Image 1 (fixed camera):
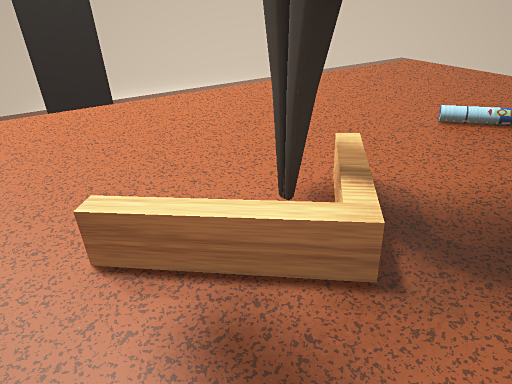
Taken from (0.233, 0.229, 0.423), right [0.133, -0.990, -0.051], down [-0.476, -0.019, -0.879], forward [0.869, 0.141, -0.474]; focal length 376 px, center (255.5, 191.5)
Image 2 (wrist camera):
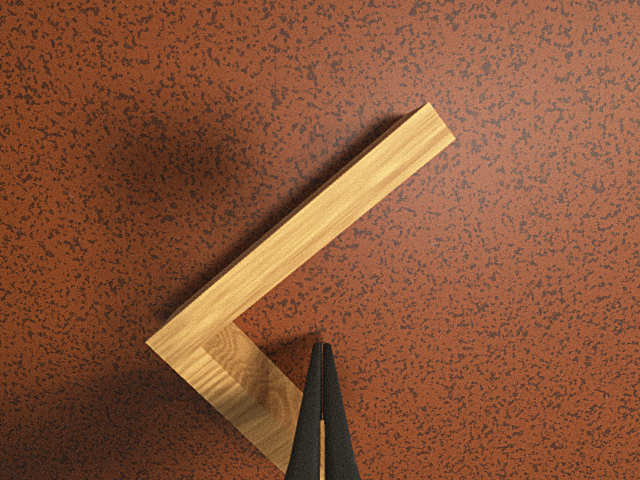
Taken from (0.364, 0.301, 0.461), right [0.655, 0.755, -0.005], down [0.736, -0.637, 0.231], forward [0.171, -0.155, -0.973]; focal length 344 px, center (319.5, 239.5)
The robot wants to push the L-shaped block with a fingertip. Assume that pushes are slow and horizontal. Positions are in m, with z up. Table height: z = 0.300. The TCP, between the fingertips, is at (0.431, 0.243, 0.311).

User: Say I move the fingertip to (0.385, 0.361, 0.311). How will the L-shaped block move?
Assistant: It slides along with almost no turn.

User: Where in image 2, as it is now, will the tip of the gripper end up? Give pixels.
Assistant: (468, 99)

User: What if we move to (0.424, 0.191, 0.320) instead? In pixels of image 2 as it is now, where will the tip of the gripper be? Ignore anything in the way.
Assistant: (230, 411)
